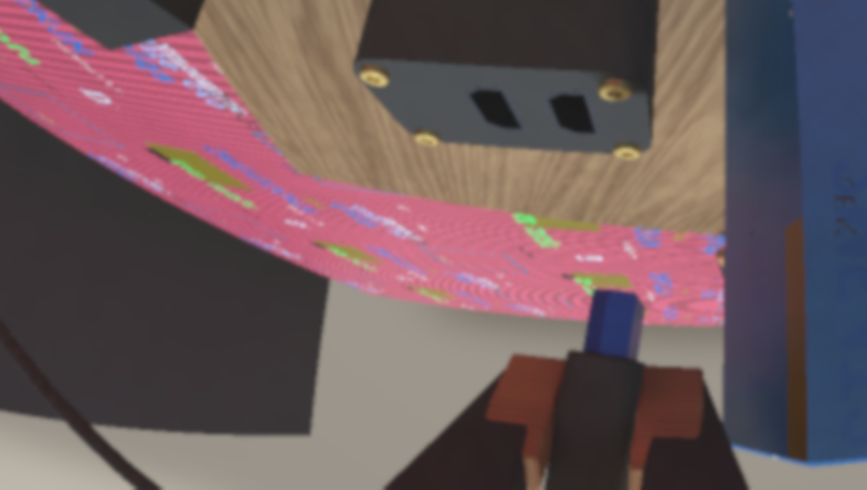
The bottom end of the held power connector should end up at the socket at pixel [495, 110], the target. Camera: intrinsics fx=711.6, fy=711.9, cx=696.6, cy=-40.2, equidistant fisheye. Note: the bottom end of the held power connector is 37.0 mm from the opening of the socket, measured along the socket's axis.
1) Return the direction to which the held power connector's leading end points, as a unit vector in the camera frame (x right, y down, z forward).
[0.13, -0.82, 0.55]
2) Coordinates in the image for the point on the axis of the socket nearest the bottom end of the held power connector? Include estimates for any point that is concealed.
(471,292)
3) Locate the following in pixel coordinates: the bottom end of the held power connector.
(620,297)
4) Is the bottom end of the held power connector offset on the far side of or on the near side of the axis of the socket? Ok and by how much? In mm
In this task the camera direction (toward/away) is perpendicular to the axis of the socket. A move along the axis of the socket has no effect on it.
18 mm to the near side
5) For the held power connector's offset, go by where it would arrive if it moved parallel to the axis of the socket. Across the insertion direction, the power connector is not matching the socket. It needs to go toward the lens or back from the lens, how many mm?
Back from the lens, 18 mm.
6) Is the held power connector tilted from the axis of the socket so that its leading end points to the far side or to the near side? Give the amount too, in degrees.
2 degrees to the near side
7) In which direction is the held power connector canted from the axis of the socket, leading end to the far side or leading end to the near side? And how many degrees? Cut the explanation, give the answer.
2 degrees to the near side
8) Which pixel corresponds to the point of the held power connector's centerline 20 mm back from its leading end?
(601,415)
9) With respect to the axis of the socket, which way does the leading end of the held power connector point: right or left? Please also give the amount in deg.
6 degrees right
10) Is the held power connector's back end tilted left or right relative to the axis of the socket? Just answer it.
Left
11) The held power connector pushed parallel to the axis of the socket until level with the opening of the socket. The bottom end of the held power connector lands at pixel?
(632,91)
